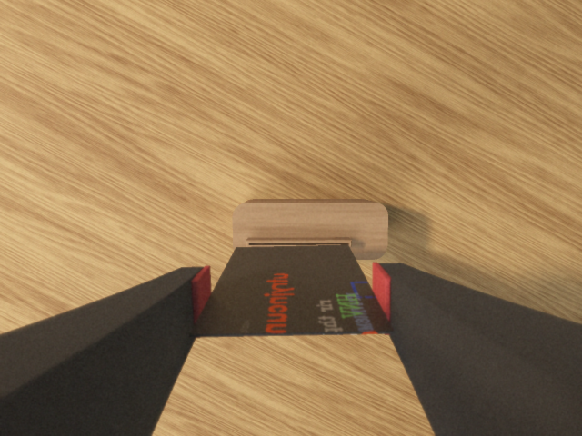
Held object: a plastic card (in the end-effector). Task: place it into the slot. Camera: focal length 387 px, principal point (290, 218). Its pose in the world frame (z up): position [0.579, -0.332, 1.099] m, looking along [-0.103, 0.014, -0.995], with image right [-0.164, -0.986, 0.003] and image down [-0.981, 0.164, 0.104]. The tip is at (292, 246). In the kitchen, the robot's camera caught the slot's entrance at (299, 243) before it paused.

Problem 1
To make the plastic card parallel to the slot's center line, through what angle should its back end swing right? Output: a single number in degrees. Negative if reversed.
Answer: 0
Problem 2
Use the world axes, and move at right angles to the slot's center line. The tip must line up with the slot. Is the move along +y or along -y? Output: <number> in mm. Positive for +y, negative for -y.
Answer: -3.4
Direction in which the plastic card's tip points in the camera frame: [0.00, -0.20, 0.98]
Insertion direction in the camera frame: [0.00, -0.10, 0.99]
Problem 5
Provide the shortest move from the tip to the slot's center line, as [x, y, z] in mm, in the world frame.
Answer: [-3.1, -3.4, 0.0]
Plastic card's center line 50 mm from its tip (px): (291, 284)
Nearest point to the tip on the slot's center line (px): (300, 251)
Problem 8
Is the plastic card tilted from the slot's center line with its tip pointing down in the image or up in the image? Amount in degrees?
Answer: Up, 5°
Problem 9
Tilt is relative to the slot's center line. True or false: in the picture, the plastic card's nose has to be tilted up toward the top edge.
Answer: False
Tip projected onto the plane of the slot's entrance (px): (291, 239)
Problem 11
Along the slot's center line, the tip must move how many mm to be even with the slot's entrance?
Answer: Unclear when looking along the axis: probably 17 to 39 mm. A look from the side would settle it.
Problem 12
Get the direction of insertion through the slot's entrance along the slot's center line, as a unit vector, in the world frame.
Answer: [0.00, 0.00, -1.00]
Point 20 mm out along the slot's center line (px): (299, 250)
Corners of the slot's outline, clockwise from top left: (250, 242), (347, 242), (347, 244), (250, 245)
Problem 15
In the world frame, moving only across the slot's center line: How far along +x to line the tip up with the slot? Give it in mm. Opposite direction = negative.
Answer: -3.1
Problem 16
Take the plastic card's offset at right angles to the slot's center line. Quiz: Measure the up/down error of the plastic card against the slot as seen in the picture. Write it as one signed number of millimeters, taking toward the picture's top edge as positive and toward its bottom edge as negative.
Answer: +2.5 mm
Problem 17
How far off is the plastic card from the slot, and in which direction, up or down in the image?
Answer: 2.5 mm up
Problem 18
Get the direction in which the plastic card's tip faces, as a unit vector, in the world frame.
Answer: [0.09, -0.02, -1.00]
